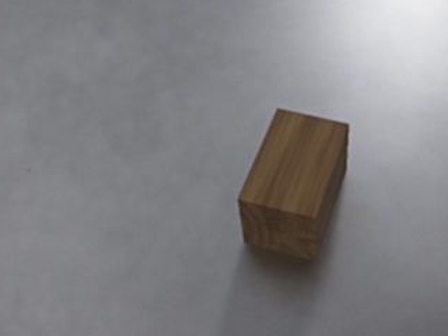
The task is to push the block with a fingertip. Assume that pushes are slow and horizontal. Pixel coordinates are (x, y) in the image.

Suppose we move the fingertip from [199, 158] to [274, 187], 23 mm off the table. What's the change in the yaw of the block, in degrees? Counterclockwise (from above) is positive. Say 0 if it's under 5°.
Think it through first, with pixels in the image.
In the image, it goes mostly right.
The center of mass is at [296, 183]. Projected to the push's height, it's at [295, 173].
The push's line passes below the center of mass.
Pushing right, below the center of mass, turns it counterclockwise.
Answer: 27
